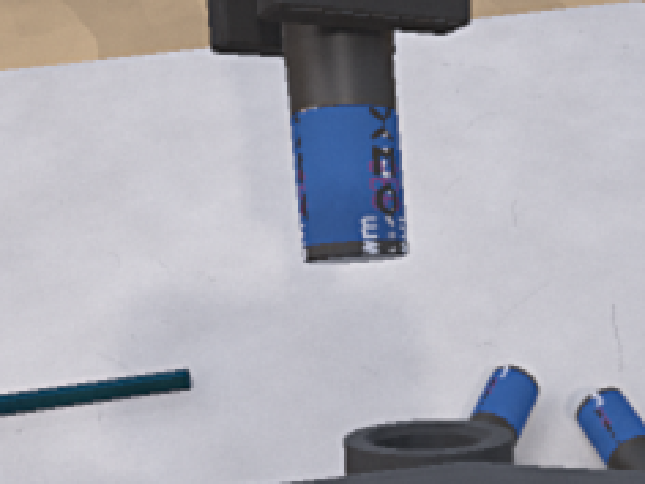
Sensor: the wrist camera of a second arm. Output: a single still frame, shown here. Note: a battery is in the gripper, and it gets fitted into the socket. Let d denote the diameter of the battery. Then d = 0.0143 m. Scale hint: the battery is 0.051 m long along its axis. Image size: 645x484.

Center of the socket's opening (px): (428, 435)
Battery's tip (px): (356, 259)
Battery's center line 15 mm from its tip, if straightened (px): (350, 143)
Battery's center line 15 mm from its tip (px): (346, 144)
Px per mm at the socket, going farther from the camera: 1.5
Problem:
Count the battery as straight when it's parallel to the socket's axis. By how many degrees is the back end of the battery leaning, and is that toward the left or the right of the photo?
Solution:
2°, toward the left.
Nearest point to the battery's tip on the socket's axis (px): (423, 258)
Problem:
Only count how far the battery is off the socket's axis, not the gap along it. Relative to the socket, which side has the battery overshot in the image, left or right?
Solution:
Left
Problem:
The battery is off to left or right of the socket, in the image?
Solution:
Left
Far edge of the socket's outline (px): (426, 424)
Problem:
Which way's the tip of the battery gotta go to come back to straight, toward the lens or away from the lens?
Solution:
Away
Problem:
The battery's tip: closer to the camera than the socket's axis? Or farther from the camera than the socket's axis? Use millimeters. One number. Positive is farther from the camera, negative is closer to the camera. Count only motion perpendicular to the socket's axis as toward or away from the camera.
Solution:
2.2
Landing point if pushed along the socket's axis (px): (364, 434)
